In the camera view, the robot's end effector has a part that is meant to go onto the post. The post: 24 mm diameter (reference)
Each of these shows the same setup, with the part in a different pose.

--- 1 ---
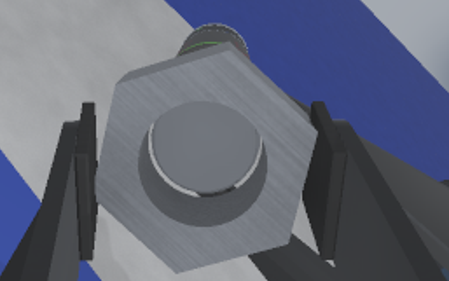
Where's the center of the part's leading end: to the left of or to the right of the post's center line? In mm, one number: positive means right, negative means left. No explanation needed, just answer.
0.0
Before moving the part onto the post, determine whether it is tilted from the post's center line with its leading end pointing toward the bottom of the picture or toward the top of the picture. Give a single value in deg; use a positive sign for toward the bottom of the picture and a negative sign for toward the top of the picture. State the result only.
0
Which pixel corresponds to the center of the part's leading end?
(204, 142)
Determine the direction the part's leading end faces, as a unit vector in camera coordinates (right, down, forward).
[0.09, -0.16, 0.98]

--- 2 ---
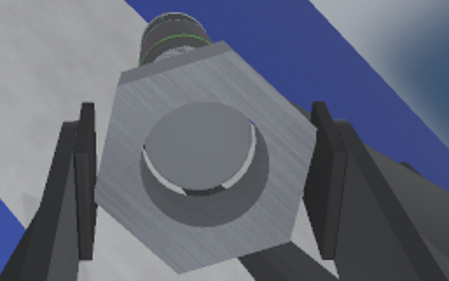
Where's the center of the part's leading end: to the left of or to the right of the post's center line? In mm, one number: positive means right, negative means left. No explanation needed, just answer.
0.0
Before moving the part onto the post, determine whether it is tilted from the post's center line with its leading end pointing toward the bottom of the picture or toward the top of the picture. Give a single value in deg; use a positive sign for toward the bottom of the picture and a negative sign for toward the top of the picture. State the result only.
1
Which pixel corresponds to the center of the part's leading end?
(198, 141)
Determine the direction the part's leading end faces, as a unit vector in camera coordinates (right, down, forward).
[0.00, -0.17, 0.99]
